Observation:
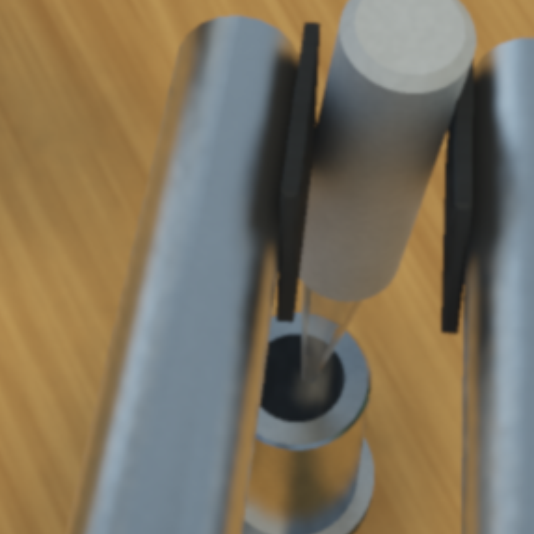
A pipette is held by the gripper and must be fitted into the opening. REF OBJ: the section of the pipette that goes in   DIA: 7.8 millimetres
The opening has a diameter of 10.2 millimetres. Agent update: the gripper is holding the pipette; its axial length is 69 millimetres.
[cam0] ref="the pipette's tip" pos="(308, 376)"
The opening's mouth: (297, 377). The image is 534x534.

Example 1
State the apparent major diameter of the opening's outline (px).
96

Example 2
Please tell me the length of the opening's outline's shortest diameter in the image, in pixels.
89

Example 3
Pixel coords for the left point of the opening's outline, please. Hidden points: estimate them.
(249, 375)

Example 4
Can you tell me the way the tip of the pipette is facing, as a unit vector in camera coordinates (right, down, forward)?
[-0.16, 0.49, 0.86]

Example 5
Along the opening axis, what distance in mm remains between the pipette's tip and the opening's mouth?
1.9 mm

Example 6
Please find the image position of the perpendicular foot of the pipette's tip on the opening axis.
(297, 370)

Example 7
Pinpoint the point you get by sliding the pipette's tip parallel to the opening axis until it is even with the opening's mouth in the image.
(308, 383)

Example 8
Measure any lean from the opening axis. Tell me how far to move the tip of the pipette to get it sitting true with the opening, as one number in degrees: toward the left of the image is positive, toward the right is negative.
-5°

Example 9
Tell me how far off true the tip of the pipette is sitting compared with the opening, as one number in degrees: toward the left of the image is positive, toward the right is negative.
5°

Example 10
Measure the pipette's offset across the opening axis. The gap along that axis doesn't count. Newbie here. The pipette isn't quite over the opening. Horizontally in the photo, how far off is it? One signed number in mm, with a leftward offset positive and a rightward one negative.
-1.2 mm

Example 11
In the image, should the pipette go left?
Yes
